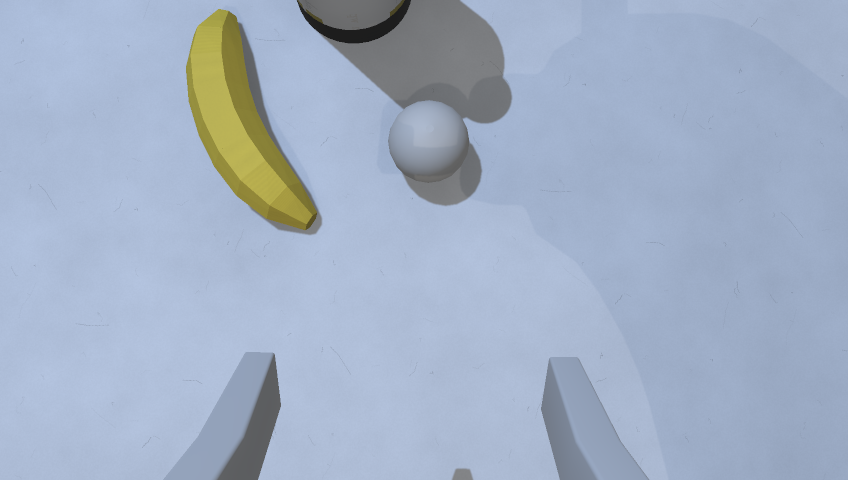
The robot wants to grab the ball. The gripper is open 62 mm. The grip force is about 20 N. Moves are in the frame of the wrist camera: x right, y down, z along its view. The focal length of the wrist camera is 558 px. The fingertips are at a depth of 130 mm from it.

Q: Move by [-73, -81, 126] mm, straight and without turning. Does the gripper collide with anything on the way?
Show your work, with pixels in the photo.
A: Path of the gripper's tip: [412, 382] to [258, 136]
Height above the table: 159 mm to 44 mm
Nothing is in the way.
Answer: No.

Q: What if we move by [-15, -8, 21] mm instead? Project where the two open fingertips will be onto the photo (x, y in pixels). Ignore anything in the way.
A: [242, 331] and [472, 335]

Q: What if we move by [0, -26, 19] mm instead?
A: [296, 263] and [529, 267]

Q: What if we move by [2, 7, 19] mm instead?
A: [305, 389] and [538, 392]
